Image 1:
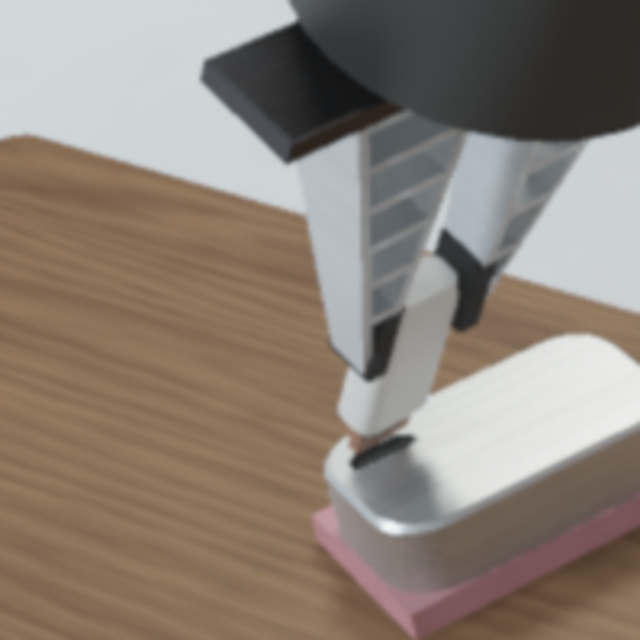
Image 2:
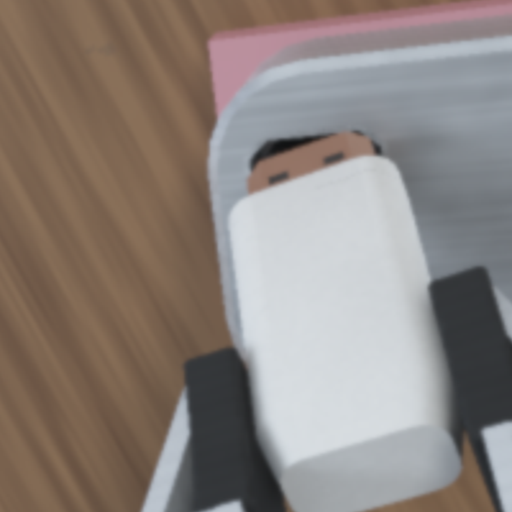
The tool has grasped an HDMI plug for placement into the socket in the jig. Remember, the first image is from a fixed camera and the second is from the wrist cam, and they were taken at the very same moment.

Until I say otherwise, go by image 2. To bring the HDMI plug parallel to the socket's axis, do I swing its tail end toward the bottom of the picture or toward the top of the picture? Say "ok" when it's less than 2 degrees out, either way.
Up

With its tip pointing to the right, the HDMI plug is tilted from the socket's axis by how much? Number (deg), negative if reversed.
-14

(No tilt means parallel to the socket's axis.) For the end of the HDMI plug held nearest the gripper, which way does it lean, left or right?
right

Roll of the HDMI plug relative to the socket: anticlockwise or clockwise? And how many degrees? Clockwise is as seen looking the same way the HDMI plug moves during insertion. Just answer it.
Anticlockwise, 12 degrees

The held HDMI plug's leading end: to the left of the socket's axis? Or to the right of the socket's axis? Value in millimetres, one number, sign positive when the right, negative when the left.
-0.4

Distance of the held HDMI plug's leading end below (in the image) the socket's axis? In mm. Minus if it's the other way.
-0.6

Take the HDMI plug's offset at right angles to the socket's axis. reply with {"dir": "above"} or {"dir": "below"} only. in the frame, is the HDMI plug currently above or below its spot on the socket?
{"dir": "above"}
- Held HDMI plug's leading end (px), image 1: x=374, y=433
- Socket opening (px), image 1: x=381, y=449
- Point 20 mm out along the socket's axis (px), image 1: x=362, y=371
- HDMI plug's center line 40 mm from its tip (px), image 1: x=410, y=306
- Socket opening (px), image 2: x=315, y=158
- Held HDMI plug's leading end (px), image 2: x=307, y=160
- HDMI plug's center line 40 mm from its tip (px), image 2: x=358, y=413
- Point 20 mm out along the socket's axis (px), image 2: x=292, y=204
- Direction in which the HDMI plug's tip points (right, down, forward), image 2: [0.01, -0.69, 0.72]
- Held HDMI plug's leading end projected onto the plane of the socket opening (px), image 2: x=311, y=152
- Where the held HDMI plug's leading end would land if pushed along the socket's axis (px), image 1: x=378, y=449

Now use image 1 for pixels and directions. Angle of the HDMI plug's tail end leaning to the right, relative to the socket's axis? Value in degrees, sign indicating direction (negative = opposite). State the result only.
18

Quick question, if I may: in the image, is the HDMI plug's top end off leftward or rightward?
It is off 18° rightward.
